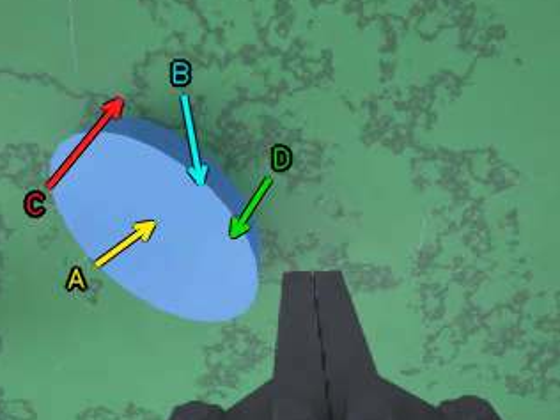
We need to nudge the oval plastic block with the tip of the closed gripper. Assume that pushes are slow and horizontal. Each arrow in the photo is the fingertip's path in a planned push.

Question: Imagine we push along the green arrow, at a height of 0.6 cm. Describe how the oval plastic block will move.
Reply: It slides, and turns clockwise by about 25° (seen from above).
